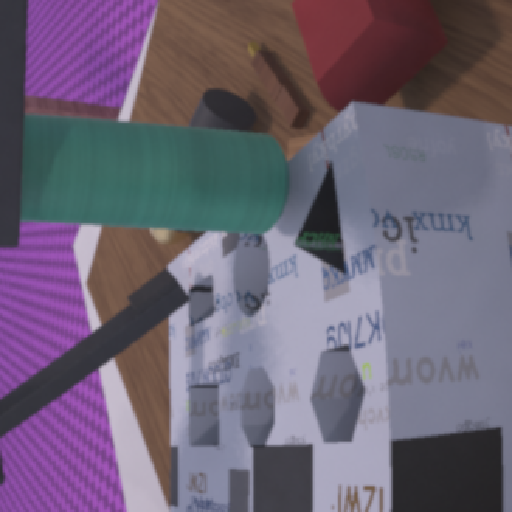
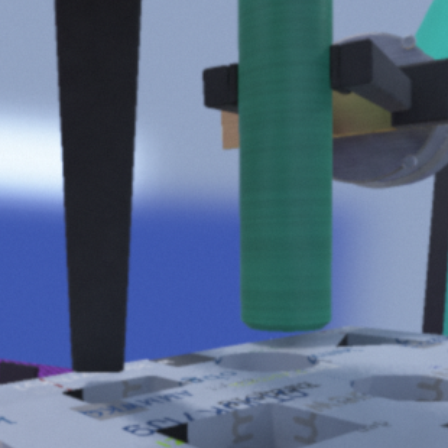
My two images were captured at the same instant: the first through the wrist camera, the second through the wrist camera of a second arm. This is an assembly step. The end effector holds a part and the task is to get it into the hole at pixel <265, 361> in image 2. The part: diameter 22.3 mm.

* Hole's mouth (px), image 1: (250, 271)
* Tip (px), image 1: (270, 184)
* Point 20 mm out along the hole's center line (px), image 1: (175, 268)
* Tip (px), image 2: (285, 327)
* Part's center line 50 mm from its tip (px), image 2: (284, 126)
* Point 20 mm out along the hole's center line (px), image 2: (263, 269)
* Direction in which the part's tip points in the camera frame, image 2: [0.03, 1.00, 0.08]
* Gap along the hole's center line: 4 mm
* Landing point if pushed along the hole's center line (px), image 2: (285, 341)
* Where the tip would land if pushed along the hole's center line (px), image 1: (284, 185)
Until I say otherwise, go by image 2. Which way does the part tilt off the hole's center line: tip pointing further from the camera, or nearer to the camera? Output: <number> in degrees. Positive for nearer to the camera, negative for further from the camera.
1
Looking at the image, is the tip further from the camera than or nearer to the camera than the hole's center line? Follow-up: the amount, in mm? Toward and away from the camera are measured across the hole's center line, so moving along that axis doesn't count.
Further, 26 mm
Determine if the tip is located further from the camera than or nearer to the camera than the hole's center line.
Further
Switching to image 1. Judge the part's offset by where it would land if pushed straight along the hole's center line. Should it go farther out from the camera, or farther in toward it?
Farther out from the camera, 17 mm.
